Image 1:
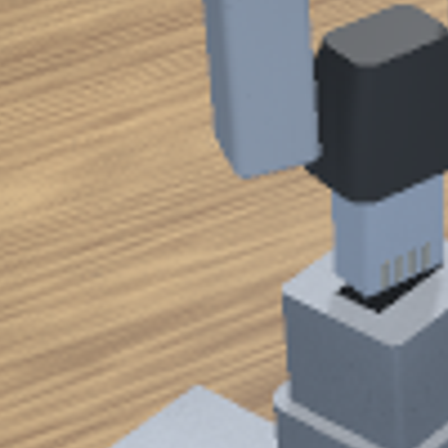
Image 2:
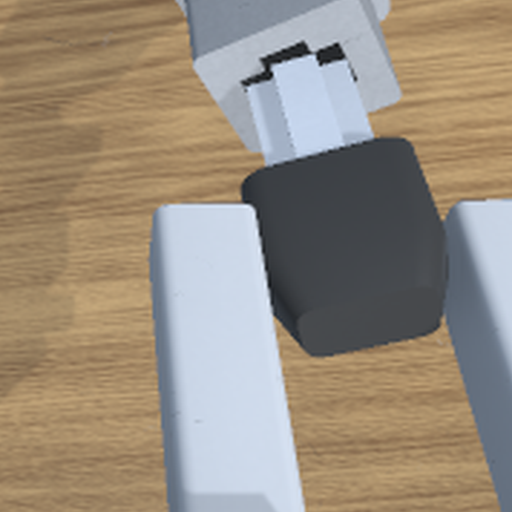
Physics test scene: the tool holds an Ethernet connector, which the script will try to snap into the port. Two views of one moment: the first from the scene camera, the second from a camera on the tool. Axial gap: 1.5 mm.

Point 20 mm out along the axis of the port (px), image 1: [381, 139]
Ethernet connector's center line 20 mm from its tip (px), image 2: [339, 222]
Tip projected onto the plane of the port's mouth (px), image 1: [389, 279]
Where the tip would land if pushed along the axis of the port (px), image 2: [297, 81]
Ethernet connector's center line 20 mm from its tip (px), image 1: [387, 126]
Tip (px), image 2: [299, 90]
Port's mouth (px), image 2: [298, 80]
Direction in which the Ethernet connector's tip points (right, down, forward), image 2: [-0.04, -0.76, 0.64]
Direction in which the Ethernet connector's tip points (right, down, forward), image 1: [-0.01, 0.93, 0.38]
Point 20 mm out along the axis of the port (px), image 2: [328, 212]
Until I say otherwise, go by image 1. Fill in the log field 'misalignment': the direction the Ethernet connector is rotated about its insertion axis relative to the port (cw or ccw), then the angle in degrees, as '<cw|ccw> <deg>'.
cw 11
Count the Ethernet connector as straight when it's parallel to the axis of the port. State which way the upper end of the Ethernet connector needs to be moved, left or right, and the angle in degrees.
Left, 2 degrees
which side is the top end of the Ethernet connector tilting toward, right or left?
right
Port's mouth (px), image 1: [390, 278]
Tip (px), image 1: [388, 268]
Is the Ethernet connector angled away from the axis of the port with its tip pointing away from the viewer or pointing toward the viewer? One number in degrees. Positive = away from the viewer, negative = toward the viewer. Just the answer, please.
-1
